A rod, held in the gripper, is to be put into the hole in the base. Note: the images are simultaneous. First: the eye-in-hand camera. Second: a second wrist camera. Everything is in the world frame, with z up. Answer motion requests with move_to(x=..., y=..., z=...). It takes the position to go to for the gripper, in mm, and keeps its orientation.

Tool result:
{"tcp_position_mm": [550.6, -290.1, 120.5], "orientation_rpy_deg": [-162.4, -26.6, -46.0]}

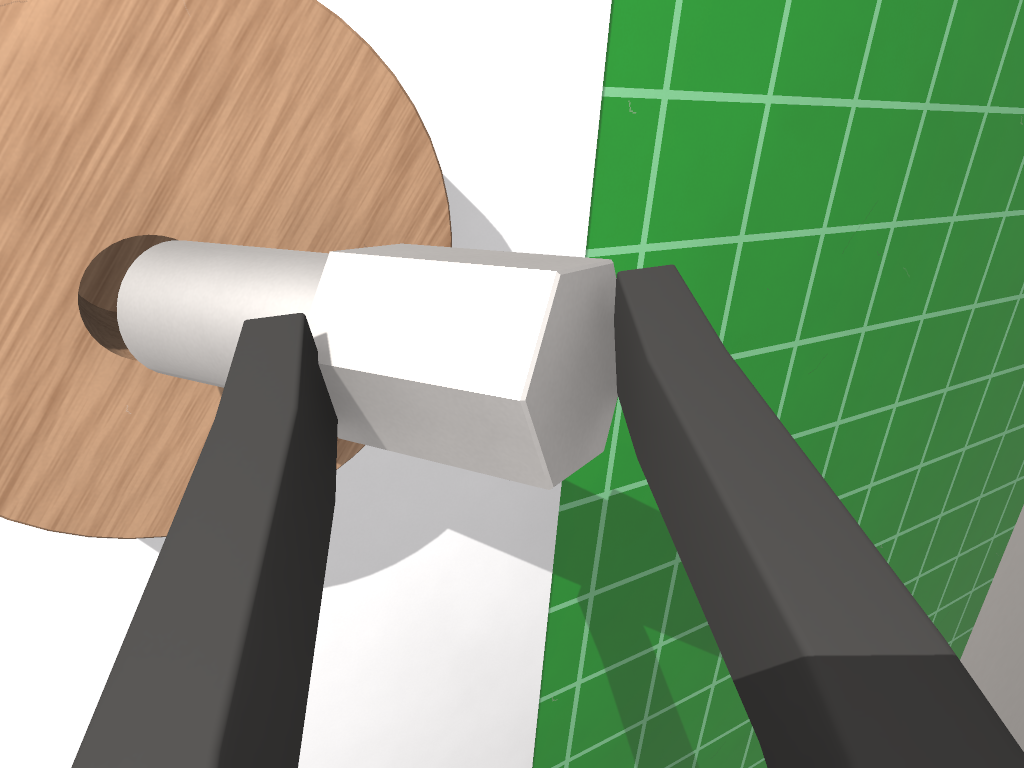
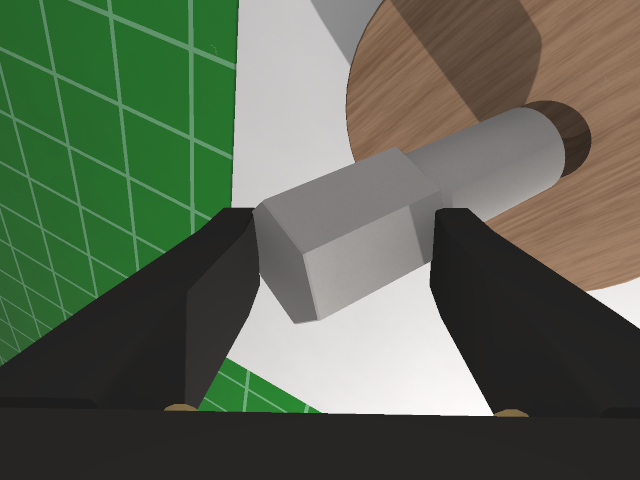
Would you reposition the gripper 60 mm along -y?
move_to(x=550.6, y=-350.1, z=120.5)
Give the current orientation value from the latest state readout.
[-162.4, -26.6, -46.0]
